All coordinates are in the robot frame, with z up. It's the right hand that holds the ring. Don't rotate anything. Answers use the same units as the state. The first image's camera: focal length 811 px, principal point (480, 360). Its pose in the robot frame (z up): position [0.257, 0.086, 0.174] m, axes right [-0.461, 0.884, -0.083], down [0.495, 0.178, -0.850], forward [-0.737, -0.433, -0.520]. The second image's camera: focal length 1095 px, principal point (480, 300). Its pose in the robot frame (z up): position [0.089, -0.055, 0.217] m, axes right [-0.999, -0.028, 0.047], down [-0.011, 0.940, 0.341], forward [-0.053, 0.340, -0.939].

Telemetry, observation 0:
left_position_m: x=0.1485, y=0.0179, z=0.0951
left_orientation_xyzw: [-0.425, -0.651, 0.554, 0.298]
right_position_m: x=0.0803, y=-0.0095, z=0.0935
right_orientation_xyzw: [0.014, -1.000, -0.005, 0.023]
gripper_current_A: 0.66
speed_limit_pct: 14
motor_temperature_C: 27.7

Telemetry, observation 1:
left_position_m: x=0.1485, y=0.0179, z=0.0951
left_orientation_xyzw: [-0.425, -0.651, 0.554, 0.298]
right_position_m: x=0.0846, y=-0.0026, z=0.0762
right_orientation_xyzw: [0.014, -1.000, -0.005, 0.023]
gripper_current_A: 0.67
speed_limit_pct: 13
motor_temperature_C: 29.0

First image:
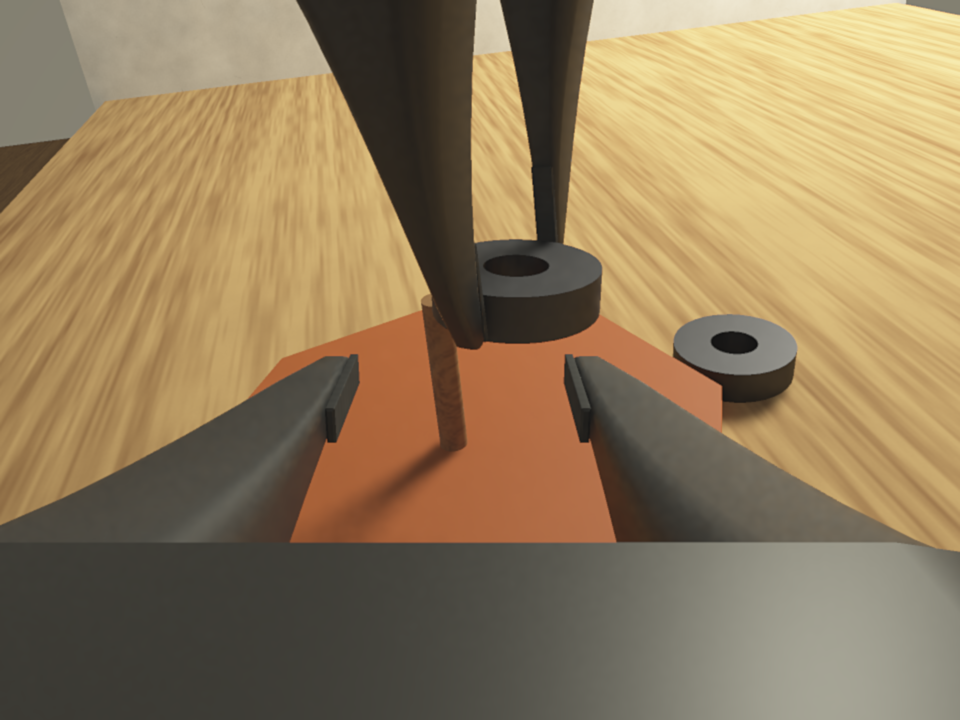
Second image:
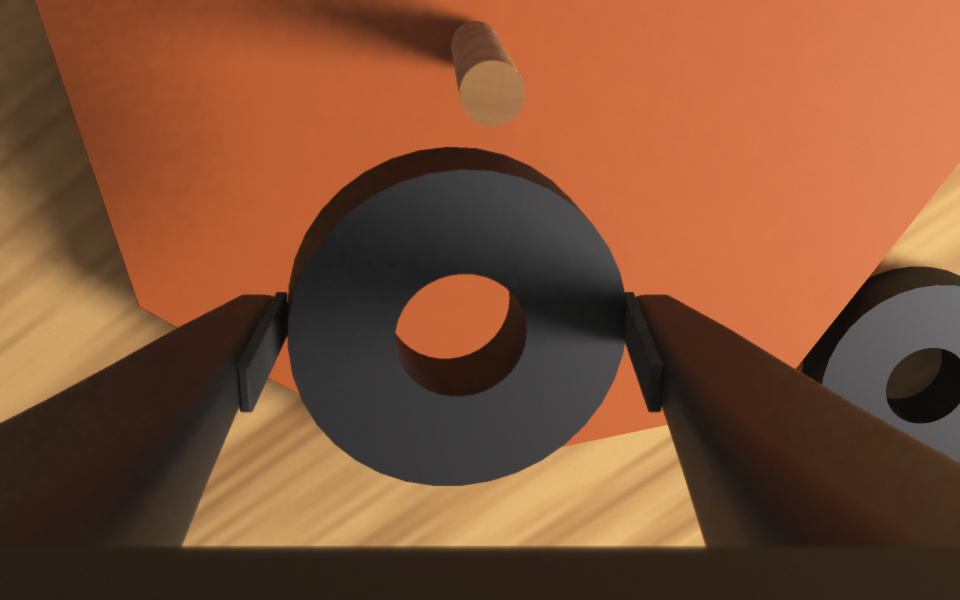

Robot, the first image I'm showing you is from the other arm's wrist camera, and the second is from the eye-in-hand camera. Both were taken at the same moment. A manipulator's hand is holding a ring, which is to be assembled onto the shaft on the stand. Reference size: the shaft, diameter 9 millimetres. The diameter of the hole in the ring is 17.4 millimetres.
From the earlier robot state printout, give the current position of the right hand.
x=0.0846, y=-0.0026, z=0.0762

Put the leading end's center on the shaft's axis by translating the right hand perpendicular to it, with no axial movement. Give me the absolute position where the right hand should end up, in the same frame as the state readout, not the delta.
x=0.0791, y=-0.0314, z=0.0762

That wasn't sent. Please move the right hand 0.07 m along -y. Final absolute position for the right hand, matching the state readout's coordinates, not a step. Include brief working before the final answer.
Now at x=0.0846, y=-0.0026, z=0.0762
Move by x=0.0000, y=-0.0700, z=0.0000
x: 0.0846 + 0.0000 = 0.0846
y: -0.0026 - 0.0700 = -0.0726
z: 0.0762 + 0.0000 = 0.0762
Final answer: x=0.0846, y=-0.0726, z=0.0762
